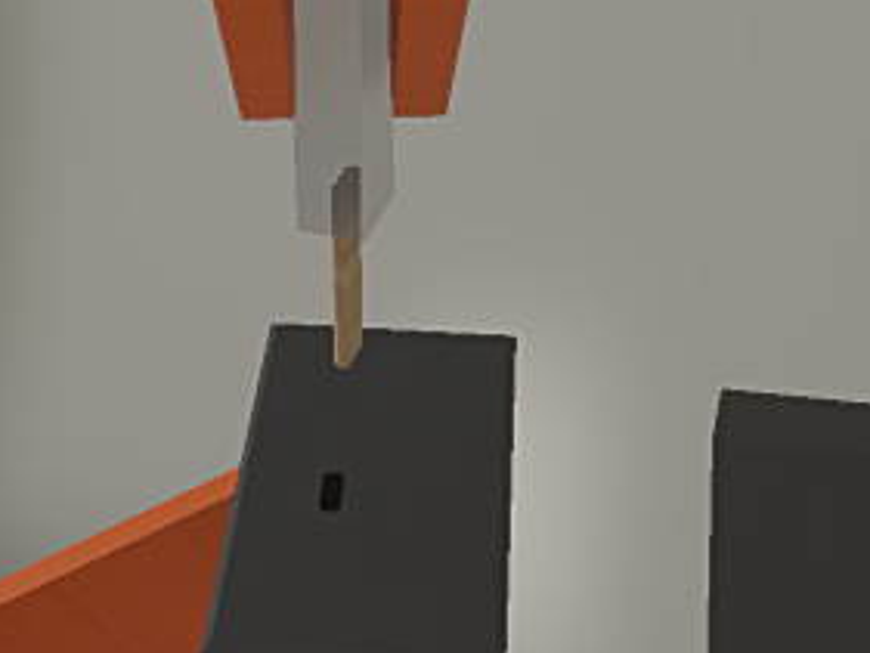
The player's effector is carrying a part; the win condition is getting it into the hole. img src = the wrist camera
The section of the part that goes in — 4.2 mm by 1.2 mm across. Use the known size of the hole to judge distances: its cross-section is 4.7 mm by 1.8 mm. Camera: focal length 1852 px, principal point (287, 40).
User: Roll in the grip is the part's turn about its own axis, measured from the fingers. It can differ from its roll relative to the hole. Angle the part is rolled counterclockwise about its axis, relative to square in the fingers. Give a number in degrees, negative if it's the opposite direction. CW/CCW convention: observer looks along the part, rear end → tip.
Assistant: -21.0
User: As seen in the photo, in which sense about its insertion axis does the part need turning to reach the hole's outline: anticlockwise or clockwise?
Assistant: anticlockwise
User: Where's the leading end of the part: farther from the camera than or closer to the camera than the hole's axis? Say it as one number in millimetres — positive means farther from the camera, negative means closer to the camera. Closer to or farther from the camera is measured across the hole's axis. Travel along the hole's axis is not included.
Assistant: 7.0
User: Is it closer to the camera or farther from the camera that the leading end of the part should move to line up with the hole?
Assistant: closer
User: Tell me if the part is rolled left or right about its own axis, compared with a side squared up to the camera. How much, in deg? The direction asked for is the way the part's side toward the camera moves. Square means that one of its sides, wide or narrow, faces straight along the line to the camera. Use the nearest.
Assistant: 21.0° left
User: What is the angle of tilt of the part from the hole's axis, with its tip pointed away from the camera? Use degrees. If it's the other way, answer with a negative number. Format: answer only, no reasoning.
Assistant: 0.0
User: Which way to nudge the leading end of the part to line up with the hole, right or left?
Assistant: left
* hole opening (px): (331, 491)
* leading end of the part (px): (349, 353)
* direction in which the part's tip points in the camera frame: [0.03, 0.87, 0.49]
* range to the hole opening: 15.3 cm
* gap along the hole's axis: 8.4 mm
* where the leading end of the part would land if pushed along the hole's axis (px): (350, 432)
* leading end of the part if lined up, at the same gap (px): (329, 410)
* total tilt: 0.0°
